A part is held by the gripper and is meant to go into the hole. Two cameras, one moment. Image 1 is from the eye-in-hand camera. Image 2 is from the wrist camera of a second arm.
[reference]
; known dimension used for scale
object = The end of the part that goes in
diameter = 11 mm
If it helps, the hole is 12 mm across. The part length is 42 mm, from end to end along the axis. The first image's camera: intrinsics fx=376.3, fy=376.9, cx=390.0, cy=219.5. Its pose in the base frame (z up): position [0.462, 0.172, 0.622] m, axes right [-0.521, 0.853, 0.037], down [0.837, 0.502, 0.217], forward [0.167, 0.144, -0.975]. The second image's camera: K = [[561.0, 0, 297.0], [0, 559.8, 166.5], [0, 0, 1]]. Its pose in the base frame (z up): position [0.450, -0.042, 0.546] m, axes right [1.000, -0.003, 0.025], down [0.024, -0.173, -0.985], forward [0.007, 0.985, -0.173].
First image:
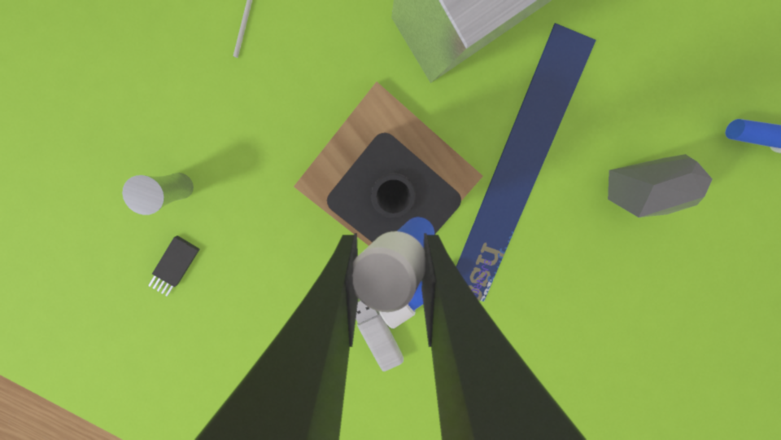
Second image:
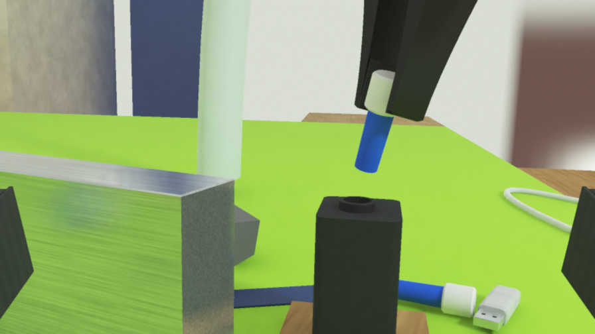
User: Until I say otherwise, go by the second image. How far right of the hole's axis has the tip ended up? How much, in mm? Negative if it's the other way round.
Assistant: +3
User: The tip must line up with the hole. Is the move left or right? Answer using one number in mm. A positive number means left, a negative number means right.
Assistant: +3
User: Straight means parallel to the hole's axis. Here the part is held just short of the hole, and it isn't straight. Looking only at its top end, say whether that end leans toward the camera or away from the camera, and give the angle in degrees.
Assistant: Toward the camera, 13.3°
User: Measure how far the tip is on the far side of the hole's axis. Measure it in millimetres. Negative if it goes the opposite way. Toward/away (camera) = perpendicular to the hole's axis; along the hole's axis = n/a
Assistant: +12
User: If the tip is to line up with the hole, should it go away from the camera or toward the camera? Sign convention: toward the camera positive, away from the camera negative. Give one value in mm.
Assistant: +12
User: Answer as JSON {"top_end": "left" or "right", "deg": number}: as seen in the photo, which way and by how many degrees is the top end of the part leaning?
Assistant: {"top_end": "right", "deg": 11.8}
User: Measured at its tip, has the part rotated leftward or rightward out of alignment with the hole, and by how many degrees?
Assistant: Leftward, 11.8°
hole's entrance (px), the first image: x=393, y=196
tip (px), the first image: x=418, y=232
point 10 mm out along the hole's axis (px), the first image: x=394, y=201
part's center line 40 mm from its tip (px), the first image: x=384, y=278
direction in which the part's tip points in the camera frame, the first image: [0.27, -0.23, 0.94]
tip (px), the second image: x=365, y=167
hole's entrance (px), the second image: x=357, y=200
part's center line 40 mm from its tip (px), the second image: x=390, y=80
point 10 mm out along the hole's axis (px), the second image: x=358, y=176
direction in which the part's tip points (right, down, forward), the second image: [-0.20, 0.89, 0.41]
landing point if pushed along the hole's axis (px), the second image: x=364, y=194
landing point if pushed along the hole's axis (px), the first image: x=415, y=224
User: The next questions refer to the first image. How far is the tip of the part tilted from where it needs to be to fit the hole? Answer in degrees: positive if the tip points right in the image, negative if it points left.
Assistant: +17.7°
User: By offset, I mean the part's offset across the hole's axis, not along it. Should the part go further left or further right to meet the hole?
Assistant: left
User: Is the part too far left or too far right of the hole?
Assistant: right
